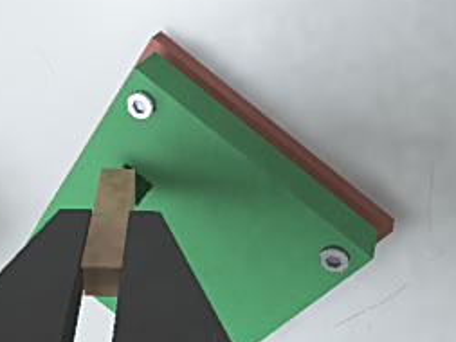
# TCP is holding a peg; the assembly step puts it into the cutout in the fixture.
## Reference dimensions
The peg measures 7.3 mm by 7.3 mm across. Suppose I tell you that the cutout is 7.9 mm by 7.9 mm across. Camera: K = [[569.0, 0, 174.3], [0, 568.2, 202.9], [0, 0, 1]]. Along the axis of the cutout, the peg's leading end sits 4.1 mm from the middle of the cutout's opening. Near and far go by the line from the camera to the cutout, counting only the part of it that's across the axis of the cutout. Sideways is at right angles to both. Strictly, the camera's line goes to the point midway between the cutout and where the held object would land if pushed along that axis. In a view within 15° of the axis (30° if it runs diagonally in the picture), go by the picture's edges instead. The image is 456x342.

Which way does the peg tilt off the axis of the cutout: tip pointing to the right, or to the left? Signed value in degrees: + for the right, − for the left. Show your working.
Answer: Tip at (118, 181)
30 mm back along its center line: (104, 273)
If it were straight, that would be at (45, 261)
The difference has a component of 51.5 px to the right
At about 5.52 px/mm, that's 51.5 / 5.52 = 9.3 mm
Its back end leans asin(9.3 / 30) = 18° that way, so its tip points to the left
=> -18

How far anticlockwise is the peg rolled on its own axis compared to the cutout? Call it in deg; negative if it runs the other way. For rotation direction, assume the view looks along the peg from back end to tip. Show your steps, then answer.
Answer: Across its tip, its midline runs from (102, 181) to (135, 182)
Matched to the cutout, that would run from (104, 174) to (133, 188)
So it's rolled about 31° anticlockwise
=> 31

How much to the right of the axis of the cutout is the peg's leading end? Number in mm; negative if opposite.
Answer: -2.7
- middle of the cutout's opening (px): (131, 185)
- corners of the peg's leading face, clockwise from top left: (101, 167), (135, 168), (135, 195), (103, 194)
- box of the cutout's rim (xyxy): [110, 164, 152, 206]
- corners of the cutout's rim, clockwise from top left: (125, 164), (152, 185), (136, 206), (110, 185)
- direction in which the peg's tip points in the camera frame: [0.01, -0.59, 0.81]
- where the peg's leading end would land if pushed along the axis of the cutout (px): (126, 172)
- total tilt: 21°
